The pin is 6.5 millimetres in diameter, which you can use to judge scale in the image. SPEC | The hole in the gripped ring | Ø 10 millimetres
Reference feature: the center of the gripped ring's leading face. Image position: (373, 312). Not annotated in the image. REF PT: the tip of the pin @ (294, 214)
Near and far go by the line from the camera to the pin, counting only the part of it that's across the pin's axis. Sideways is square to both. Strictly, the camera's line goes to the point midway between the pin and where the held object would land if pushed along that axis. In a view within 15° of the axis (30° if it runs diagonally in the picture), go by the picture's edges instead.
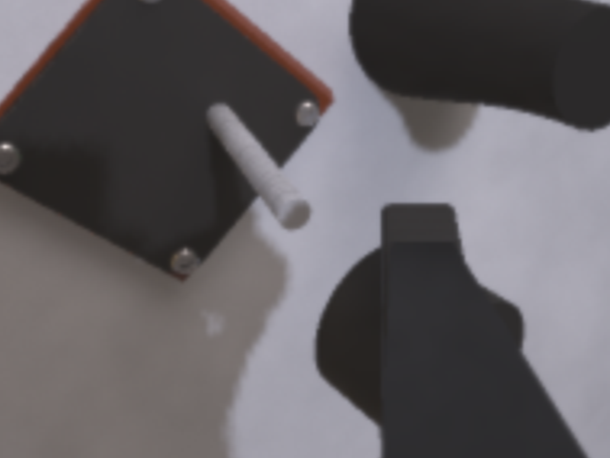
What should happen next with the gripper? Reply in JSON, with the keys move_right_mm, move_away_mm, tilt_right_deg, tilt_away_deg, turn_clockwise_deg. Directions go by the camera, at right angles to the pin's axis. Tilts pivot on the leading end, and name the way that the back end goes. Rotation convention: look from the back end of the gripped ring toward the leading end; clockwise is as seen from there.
{"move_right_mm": -0.4, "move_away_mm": 0.7, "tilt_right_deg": -14, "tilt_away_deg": -12, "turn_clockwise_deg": 0}
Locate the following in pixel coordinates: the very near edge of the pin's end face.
(285, 203)
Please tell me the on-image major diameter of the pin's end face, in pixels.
35 px
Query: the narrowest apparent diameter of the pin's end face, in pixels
29 px
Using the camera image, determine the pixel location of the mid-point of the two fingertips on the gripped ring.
(414, 322)
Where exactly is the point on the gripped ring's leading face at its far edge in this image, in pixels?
(397, 349)
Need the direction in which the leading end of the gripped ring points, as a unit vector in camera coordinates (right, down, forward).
[-0.69, -0.29, 0.66]
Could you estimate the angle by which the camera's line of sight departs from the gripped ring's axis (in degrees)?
56.8 degrees
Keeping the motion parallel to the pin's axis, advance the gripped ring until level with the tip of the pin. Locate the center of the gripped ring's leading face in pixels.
(294, 210)
